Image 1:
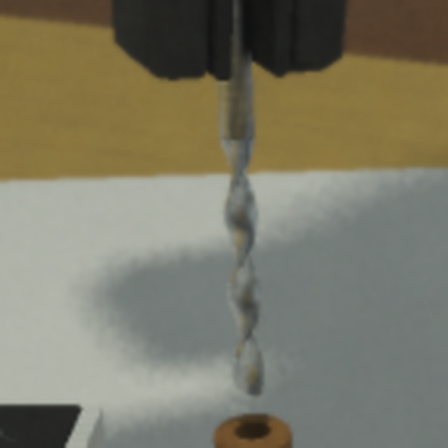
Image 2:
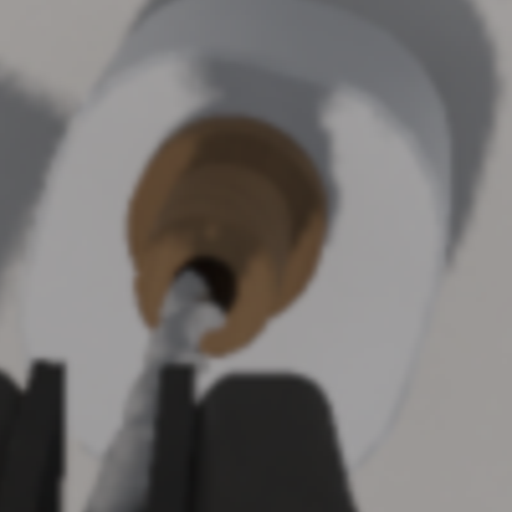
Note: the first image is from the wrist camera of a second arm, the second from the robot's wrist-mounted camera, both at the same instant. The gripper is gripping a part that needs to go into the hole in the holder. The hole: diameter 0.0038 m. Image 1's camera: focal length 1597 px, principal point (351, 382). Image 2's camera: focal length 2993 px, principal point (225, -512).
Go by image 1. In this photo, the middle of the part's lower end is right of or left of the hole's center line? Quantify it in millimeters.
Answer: 0.2 mm left
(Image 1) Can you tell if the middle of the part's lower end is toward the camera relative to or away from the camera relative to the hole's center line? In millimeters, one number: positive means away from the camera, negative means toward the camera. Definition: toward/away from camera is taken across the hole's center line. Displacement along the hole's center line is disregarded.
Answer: 0.5
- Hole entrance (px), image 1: (252, 430)
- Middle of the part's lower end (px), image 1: (248, 390)
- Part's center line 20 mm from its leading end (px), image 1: (240, 209)
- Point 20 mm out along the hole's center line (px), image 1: (244, 253)
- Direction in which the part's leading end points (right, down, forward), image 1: [0.01, 0.89, 0.46]
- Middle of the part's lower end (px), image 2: (197, 300)
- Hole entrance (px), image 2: (204, 289)
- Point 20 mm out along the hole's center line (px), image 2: (168, 395)
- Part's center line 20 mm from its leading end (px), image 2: (159, 412)
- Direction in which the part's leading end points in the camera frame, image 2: [0.08, 0.00, 1.00]
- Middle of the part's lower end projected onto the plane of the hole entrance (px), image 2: (205, 279)
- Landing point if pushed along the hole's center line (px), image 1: (250, 428)
